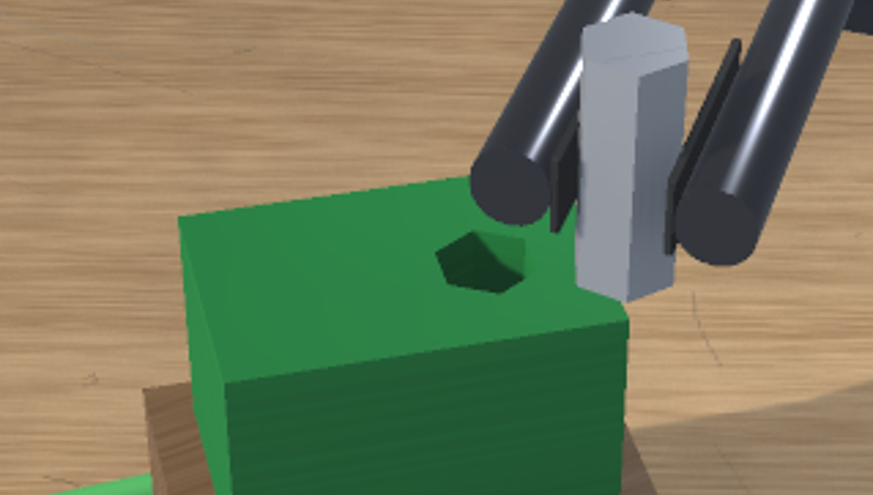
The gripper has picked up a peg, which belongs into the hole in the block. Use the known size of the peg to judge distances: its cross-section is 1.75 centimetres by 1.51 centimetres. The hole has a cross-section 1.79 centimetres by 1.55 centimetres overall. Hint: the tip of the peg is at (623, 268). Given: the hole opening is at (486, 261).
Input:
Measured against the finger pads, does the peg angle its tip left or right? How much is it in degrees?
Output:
0°

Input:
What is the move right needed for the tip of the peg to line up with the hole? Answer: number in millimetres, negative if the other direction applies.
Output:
-22.1

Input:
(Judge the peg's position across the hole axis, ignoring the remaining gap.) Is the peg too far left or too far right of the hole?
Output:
right

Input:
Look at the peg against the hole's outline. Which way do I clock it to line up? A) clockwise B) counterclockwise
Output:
B

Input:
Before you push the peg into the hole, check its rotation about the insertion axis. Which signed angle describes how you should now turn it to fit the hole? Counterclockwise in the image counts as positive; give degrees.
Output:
+13°

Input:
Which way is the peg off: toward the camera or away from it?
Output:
Toward the camera, 16.4 mm.

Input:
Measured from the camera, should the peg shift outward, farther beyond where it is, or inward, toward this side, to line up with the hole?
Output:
Outward
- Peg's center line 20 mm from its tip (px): (629, 165)
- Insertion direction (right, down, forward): [-0.03, 0.78, 0.63]
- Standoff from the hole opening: 12.0 mm
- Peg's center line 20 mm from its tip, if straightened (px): (629, 165)
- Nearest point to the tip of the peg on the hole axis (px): (487, 202)
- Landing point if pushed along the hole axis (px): (620, 328)
